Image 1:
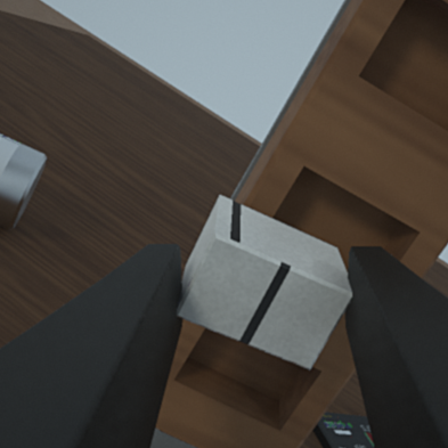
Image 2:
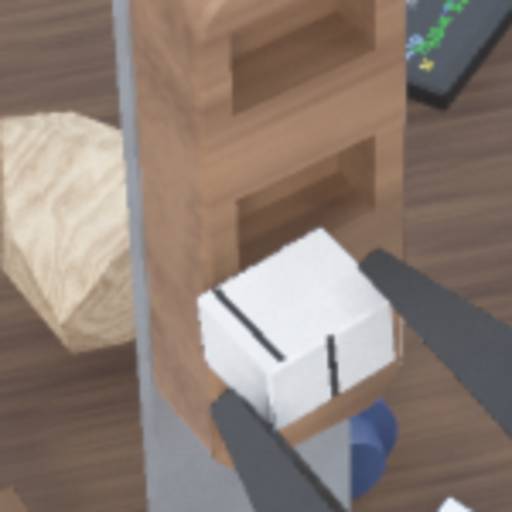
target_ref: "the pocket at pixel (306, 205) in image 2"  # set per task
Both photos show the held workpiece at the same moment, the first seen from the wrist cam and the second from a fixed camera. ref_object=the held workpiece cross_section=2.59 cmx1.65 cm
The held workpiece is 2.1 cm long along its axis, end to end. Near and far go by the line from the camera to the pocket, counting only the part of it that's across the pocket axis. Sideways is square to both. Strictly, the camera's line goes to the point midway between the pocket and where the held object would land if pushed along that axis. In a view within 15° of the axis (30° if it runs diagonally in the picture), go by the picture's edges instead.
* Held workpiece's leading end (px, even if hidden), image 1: x=261, y=255
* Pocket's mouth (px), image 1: x=338, y=237
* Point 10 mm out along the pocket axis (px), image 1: x=344, y=255
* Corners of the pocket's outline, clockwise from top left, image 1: x=304, y=165, x=420, y=232, x=370, y=303, x=257, y=242
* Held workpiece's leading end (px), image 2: x=260, y=292
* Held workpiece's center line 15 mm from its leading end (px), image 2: x=311, y=344
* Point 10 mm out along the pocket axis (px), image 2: x=338, y=240
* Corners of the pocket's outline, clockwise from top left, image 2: x=236, y=200, x=375, y=133, x=374, y=209, x=239, y=276
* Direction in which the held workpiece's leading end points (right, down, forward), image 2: [-0.59, -0.60, 0.53]
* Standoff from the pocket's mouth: 5.0 mm
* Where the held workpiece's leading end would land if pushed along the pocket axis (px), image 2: x=244, y=274
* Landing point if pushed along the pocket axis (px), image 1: x=261, y=246

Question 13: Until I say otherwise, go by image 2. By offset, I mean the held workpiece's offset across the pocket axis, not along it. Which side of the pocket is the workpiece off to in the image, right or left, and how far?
Left, 16.0 mm

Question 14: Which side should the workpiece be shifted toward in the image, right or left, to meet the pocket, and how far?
Right, 16.0 mm

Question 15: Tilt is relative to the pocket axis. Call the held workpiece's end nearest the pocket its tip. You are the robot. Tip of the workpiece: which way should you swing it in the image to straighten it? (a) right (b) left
a

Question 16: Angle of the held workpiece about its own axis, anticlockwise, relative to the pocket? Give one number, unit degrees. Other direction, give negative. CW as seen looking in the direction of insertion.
3.7

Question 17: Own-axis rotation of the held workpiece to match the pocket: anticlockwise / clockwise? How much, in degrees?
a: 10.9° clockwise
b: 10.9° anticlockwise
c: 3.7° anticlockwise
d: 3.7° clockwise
d

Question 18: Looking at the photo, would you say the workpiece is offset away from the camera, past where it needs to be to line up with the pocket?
Yes

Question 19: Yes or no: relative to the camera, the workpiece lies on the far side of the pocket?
Yes

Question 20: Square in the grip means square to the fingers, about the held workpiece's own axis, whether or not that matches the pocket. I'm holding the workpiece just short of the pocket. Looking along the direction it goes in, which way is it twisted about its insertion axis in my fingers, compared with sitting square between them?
Clockwise

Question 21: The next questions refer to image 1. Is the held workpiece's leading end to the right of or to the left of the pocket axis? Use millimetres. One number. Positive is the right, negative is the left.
-16.2

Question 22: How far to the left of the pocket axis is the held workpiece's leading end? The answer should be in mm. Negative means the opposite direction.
16.2
